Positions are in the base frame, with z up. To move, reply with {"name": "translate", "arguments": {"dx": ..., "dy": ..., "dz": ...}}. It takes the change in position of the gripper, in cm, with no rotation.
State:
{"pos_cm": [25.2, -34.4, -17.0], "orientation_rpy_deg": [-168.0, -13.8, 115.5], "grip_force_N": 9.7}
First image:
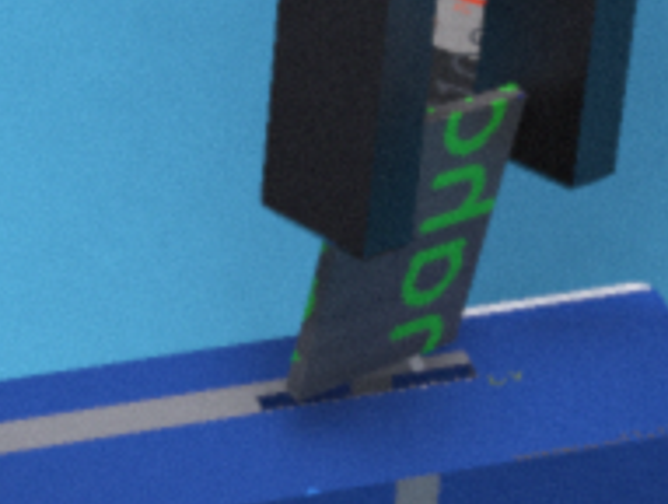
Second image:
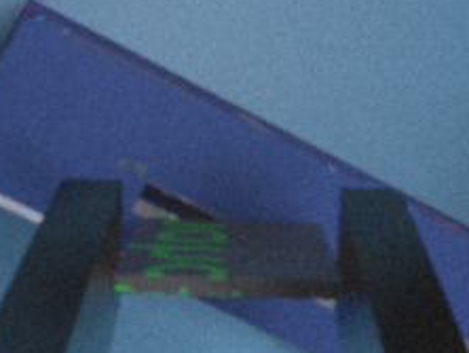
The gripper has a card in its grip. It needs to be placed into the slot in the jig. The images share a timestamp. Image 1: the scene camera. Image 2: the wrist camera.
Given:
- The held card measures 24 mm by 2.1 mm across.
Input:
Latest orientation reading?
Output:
[-168.0, -13.8, 115.5]
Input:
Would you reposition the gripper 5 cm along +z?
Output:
{"name": "translate", "arguments": {"dx": 0.0, "dy": 0.0, "dz": 5.0}}
